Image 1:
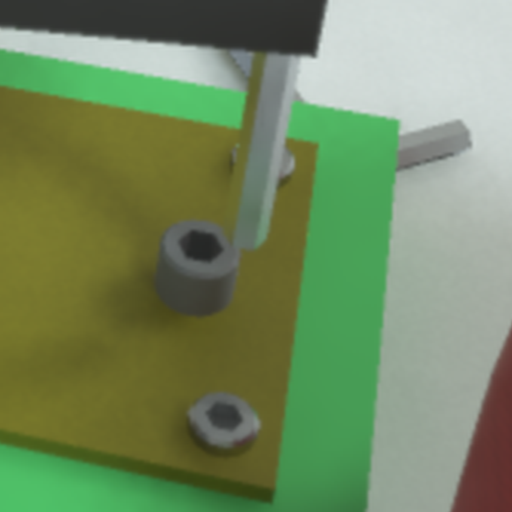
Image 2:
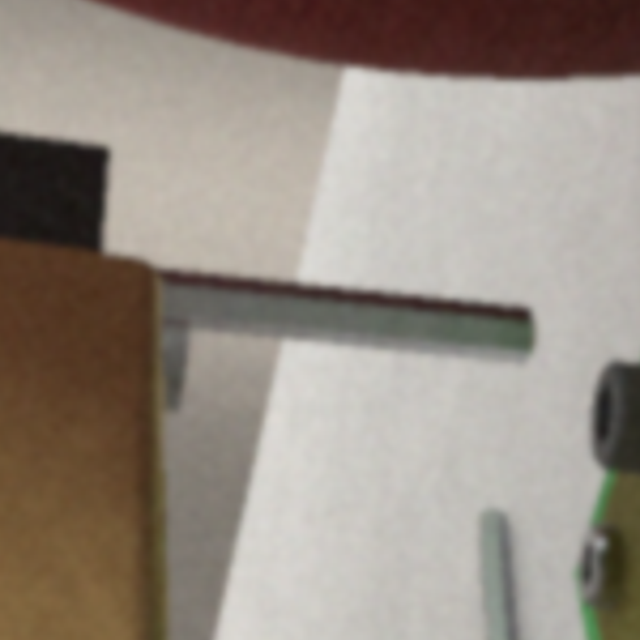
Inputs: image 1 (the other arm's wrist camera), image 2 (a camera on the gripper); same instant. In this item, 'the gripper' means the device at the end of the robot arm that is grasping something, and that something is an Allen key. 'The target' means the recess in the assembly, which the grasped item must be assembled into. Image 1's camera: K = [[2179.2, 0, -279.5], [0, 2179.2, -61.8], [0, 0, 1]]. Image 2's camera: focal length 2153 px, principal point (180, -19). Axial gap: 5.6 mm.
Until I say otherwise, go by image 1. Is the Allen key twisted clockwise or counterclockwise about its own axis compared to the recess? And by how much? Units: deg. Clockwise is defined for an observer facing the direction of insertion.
counterclockwise, 4°

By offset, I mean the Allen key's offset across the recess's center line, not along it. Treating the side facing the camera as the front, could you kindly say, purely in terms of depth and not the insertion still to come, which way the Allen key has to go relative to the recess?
Toward the back

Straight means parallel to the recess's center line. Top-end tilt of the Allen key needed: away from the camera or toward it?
The top end needs tilting 2° toward the camera.
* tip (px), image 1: (243, 237)
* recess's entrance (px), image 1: (200, 246)
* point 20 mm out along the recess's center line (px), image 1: (225, 98)
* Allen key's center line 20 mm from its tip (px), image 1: (272, 79)
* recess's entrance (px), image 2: (604, 414)
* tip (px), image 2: (530, 336)
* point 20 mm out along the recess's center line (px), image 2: (328, 378)
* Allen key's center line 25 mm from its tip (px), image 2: (187, 299)
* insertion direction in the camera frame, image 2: [0.99, 0.14, 0.05]
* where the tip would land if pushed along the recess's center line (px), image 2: (606, 346)
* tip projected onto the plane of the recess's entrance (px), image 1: (236, 277)
